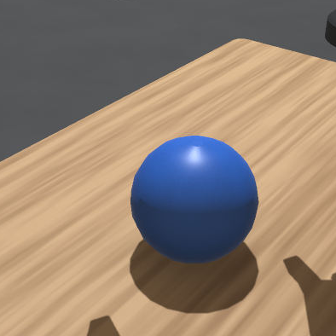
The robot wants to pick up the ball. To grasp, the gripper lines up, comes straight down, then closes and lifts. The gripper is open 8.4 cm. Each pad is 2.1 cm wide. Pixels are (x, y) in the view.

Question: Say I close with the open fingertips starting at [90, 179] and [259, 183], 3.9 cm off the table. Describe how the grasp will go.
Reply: It's held firmly, and lifts cleanly.
